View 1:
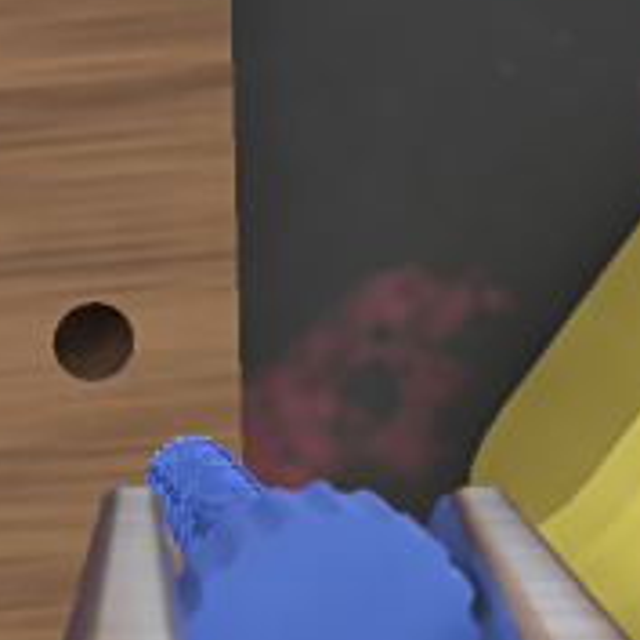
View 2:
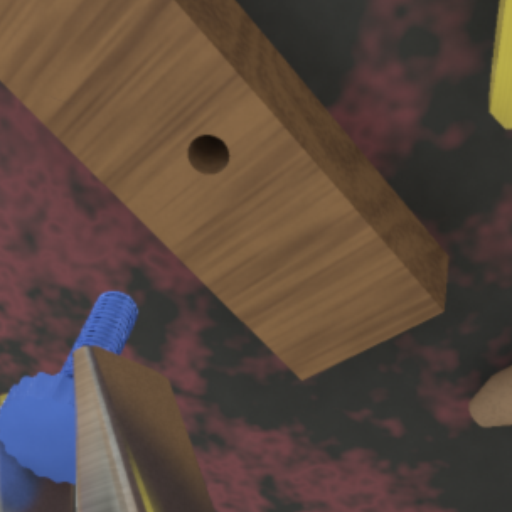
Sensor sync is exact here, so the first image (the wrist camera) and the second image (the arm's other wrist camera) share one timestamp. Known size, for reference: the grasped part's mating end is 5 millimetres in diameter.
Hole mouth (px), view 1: [93, 342]
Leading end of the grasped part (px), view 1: [190, 480]
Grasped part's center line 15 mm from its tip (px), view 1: [278, 591]
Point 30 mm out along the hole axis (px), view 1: [179, 476]
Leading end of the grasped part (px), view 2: [117, 307]
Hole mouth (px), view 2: [208, 155]
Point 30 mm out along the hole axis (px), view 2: [149, 284]
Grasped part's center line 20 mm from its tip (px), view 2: [58, 430]
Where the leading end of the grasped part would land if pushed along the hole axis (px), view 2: [195, 147]
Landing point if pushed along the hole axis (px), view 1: [83, 316]
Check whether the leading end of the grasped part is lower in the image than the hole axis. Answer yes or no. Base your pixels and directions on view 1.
No
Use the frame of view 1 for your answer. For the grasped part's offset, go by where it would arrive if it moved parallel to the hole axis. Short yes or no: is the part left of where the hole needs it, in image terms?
Yes
